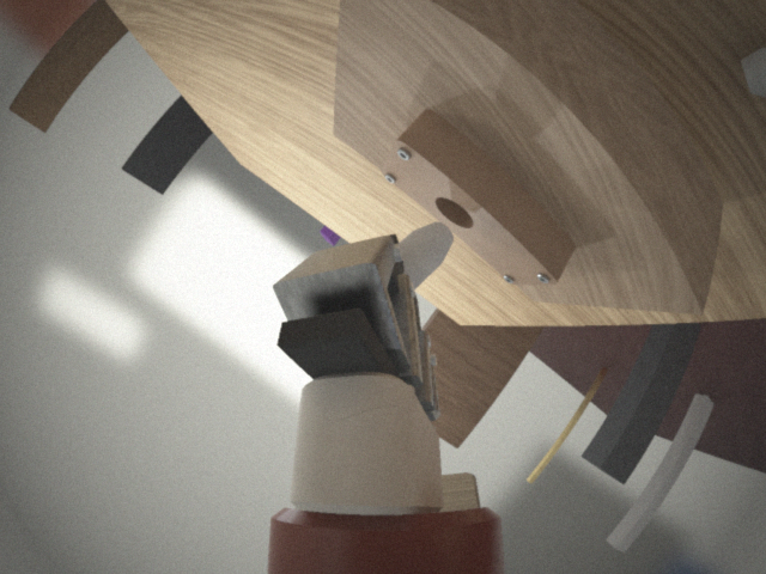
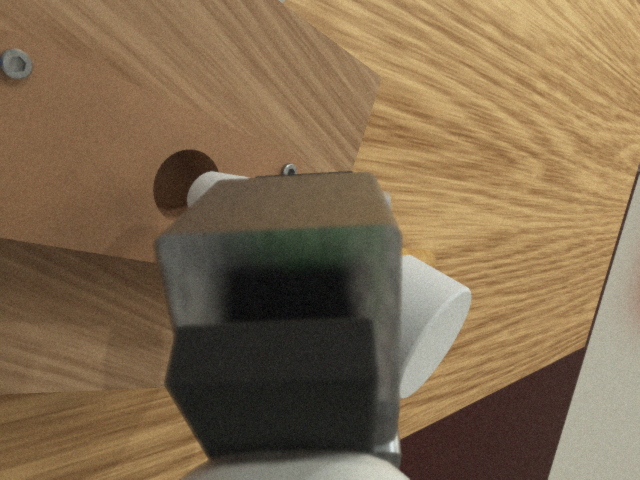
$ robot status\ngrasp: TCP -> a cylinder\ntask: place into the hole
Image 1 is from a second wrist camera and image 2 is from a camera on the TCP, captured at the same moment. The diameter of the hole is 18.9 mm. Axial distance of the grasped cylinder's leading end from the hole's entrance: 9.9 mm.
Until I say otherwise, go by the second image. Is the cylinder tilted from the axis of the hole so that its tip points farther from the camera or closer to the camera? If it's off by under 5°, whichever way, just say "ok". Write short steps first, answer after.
If it were straight, the cylinder would be seen about 34° from end-on
It's seen about 47° from end-on
Its tail end leans 47 - 34 = 13° farther from the camera, so its tip points closer to the camera
Final answer: Closer
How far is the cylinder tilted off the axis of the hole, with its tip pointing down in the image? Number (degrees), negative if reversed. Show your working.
Tip at (206, 193)
50 mm back along its center line: (376, 305)
If it were straight, that would be at (369, 251)
The difference has a component of 51.5 px down in the image
At about 5.69 px/mm, that's 51.5 / 5.69 = 9.1 mm
Its tail end leans asin(9.1 / 50) = 10° that way, so its tip points up in the image
Final answer: -10
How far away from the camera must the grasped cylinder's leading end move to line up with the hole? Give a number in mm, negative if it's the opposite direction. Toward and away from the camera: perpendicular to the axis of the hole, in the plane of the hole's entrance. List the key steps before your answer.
The second image: tip at (206, 193), hole at (188, 187)
The first image: tip at (442, 232), hole at (454, 213)
Let g be the gap along the axis, d the offset away from the second image's camera, and s the offset downward in the second image
s ≈ -0.1 mm
In the second image it looks 4.3 mm out along the axis: 0.53 g + 0.85 d = 4.3
In the first image it looks 9.2 mm out along the axis: 0.92 g - 0.08 d - 0.39 s = 9.2
Solving: g = 9.9 mm, d = -1.1 mm
Final answer: 1.1
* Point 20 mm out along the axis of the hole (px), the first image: (426, 250)
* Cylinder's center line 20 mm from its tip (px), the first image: (409, 263)
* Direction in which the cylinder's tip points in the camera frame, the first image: [0.70, -0.65, 0.30]
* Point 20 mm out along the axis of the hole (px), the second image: (235, 203)
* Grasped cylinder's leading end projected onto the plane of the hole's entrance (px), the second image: (185, 185)
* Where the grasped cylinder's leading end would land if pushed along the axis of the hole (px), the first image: (456, 215)
